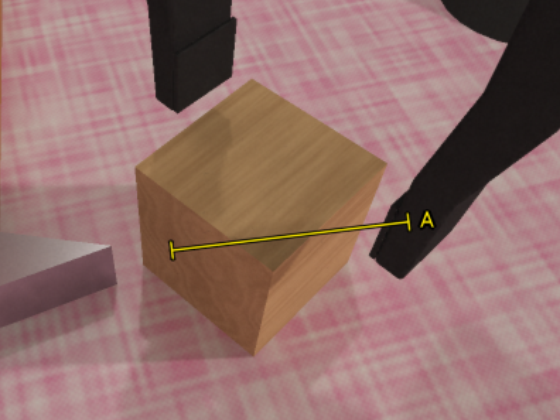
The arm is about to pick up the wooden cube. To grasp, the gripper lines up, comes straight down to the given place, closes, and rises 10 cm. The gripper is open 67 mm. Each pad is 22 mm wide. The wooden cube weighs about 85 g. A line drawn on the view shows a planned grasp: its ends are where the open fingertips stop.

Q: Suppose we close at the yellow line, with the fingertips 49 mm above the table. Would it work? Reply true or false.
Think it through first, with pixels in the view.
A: Open fingertips: [171, 250] and [408, 221]
Way in: clear.
The fingers overlap it by 3 mm from their tips.
They meet a corner or a slope.
That's too steep for friction to hold.
Answer: false
